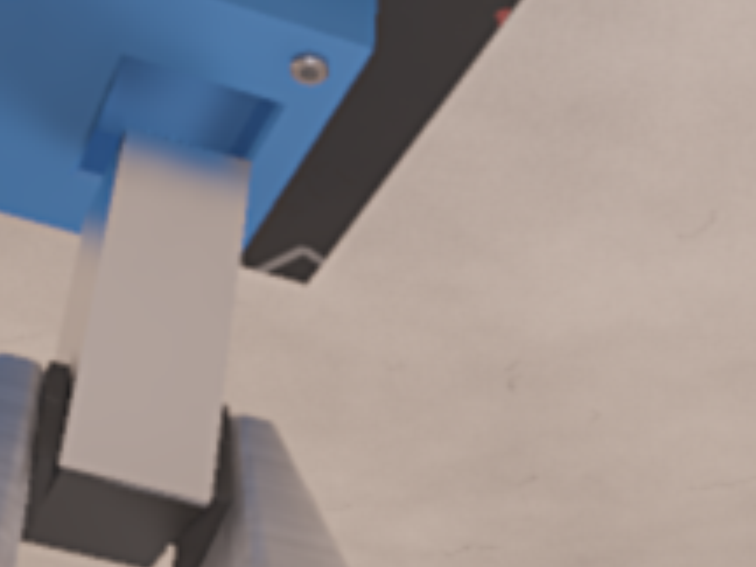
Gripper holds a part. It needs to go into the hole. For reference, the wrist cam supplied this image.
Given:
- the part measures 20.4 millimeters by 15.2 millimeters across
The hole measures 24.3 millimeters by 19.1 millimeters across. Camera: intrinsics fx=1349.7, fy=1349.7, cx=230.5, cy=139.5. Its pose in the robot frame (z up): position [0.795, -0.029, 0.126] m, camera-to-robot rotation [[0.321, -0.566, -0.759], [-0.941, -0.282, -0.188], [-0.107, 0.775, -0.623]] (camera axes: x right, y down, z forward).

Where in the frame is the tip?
(165, 189)
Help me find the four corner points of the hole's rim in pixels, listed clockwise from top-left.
(125, 59), (278, 106), (214, 213), (76, 173)
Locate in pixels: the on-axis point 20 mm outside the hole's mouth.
(149, 275)
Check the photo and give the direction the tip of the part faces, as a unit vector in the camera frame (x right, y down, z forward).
[0.10, -0.78, 0.62]
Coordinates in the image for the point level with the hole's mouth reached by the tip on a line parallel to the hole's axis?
(173, 140)
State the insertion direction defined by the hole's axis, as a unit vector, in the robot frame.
[0.00, 0.00, -1.00]
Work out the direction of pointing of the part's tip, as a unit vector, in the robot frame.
[0.00, 0.00, -1.00]
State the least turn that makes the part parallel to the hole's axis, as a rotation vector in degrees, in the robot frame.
[0, 0, 0]
